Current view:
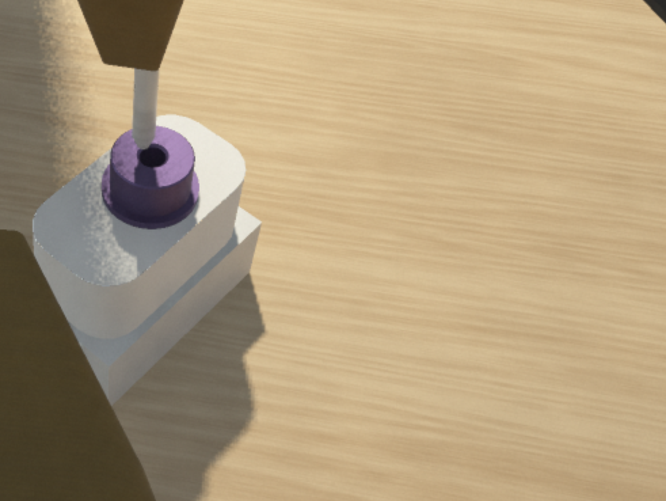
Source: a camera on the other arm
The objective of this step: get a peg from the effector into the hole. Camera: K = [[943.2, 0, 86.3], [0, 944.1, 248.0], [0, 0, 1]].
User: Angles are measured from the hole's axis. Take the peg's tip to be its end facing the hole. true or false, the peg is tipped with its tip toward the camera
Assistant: true
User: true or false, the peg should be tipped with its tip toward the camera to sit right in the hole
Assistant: false
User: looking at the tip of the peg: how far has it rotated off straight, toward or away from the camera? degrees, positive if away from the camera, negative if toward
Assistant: -2°
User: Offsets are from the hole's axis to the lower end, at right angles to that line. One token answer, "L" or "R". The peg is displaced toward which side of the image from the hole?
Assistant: L
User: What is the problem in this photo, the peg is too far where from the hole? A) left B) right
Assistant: A
